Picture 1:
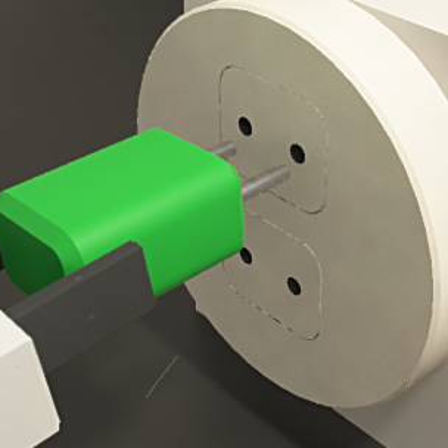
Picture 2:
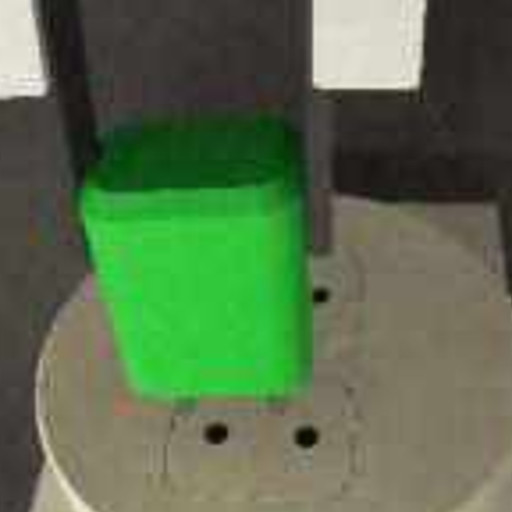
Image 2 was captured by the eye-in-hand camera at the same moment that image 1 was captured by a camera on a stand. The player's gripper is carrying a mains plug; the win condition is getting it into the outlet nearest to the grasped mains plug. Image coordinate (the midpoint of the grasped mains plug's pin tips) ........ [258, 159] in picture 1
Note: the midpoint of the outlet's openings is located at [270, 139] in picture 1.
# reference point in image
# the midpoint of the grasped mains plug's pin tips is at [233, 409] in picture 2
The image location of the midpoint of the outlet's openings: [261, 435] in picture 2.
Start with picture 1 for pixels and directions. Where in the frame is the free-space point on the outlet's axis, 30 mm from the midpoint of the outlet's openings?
[176, 182]

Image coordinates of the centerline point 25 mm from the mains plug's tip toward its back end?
[176, 198]

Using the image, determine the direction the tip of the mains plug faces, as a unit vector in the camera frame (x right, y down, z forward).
[0.73, -0.37, 0.58]

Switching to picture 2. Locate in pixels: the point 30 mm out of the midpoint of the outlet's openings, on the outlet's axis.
[245, 340]

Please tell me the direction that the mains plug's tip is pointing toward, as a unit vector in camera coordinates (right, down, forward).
[0.04, 0.71, 0.71]

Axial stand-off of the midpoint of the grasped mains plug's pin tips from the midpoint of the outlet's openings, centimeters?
0.87 cm

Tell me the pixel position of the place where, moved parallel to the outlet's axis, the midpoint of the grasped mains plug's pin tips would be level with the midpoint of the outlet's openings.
[238, 434]

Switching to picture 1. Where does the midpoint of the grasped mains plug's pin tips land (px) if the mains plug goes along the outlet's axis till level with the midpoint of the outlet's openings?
[284, 147]

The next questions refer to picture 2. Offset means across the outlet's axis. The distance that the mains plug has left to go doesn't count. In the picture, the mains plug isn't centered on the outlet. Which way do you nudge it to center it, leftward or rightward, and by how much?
Rightward, 4.7 mm

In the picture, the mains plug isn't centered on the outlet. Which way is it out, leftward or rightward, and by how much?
Leftward, 4.7 mm

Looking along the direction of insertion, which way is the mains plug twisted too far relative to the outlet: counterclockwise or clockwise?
counterclockwise

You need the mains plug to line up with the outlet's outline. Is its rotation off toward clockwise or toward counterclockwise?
It's off toward counterclockwise.

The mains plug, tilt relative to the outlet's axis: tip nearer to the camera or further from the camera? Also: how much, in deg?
1° nearer

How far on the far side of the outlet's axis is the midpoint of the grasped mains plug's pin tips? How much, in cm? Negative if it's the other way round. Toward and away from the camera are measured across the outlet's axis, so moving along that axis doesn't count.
0.13

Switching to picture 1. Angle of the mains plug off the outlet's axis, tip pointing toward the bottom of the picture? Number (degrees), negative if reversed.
-1
